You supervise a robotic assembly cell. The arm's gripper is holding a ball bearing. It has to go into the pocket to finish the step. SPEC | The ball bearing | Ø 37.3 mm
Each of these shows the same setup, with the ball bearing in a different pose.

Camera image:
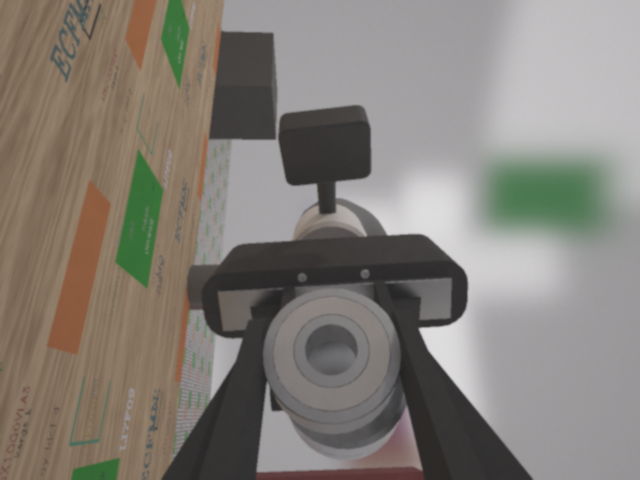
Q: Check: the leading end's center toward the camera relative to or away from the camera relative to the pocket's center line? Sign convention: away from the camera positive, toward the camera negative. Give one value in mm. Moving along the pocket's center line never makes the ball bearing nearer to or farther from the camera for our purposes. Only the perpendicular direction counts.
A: -0.7
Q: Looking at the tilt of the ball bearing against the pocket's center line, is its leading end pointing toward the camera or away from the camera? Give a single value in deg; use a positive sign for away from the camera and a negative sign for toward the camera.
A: 0
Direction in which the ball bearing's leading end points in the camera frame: [0.05, 0.60, 0.80]

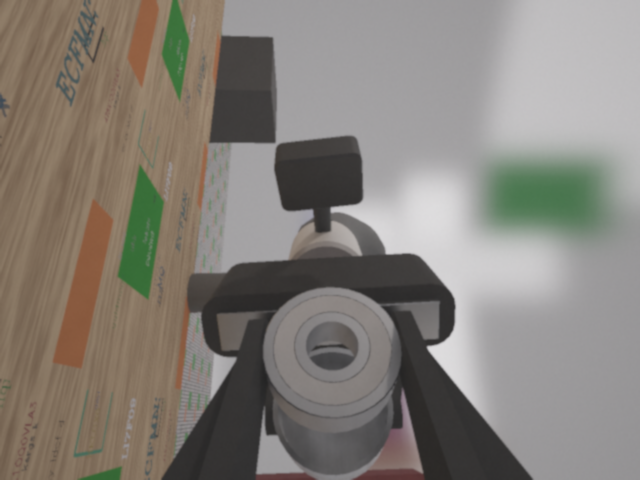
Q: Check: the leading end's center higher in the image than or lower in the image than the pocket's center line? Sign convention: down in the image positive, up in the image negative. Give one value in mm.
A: -4.0
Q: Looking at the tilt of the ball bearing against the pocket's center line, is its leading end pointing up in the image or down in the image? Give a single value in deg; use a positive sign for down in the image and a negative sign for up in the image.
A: 4
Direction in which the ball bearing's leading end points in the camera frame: [0.00, 0.66, 0.75]
